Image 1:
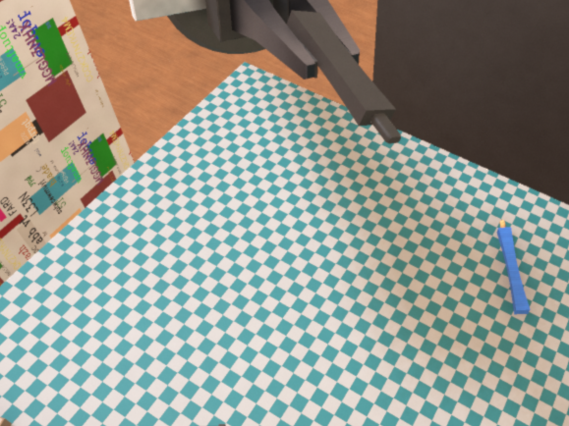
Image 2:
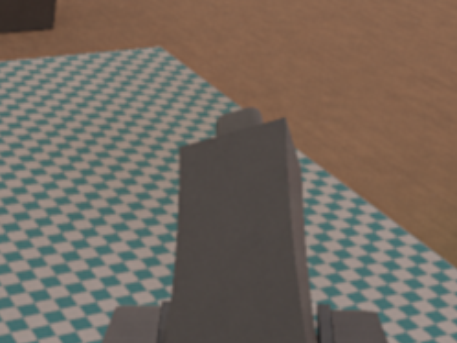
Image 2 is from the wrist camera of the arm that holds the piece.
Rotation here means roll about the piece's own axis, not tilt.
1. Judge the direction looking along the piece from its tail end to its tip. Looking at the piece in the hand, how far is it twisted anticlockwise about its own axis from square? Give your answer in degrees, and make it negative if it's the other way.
+17
